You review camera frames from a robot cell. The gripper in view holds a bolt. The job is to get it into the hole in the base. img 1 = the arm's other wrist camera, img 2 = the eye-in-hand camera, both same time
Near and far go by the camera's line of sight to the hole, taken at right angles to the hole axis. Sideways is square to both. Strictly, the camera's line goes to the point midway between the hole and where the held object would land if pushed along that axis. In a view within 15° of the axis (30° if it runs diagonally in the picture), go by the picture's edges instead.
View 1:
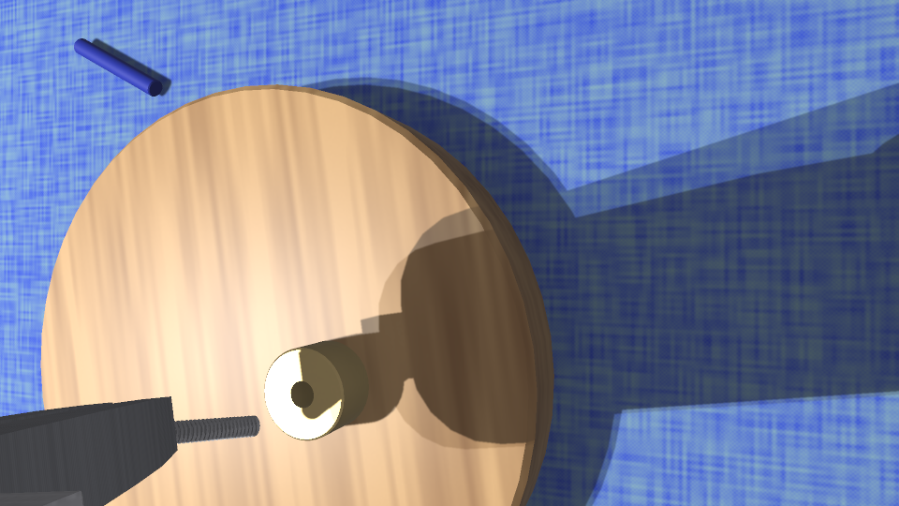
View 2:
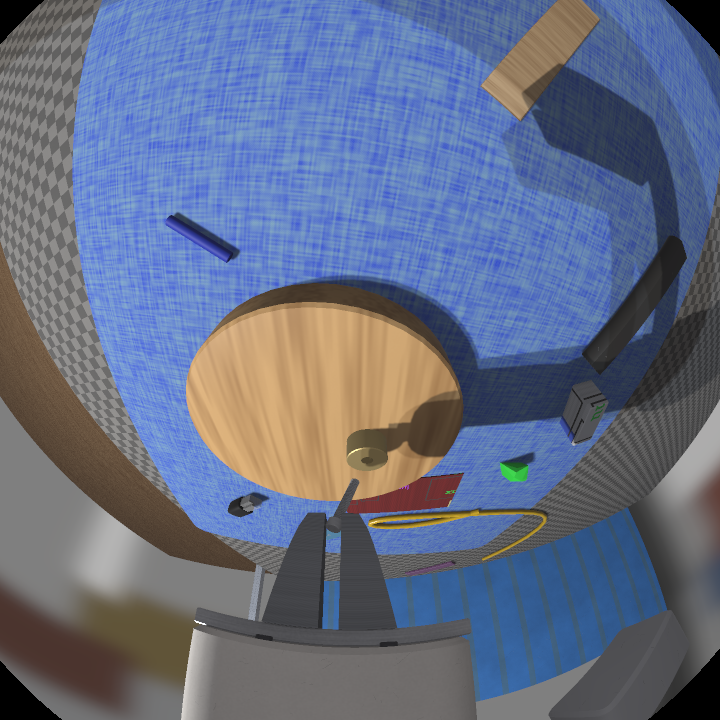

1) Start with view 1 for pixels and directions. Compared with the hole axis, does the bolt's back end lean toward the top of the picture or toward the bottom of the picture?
Up

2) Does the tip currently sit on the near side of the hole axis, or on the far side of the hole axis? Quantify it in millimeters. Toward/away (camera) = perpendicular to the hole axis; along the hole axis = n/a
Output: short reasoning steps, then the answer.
View 1: tip at [254, 425], hole at [302, 394]
View 2: tip at [355, 481], hole at [367, 460]
Let g be the gap along the axis, d the offset away from view 1's camera, and s the offset downward in view 1
s ≈ 2.3 mm
In view 1 it looks 10.0 mm out along the axis: 0.58 g + 0.82 d - 0.01 s = 10.0
In view 2 it looks 9.2 mm out along the axis: 0.82 g + 0.11 d + 0.56 s = 9.2
Solving: g = 8.8 mm, d = 6.0 mm
So: Far side, 6.0 mm

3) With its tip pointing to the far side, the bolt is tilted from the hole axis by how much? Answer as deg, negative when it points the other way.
-16

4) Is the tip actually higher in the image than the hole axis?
No
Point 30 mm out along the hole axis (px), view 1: [193, 435]
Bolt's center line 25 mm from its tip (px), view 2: [334, 524]
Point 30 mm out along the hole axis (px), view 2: [369, 521]
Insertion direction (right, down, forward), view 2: [0.00, -0.56, 0.83]
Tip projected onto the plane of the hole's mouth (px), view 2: [355, 465]
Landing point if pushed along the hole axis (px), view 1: [282, 414]
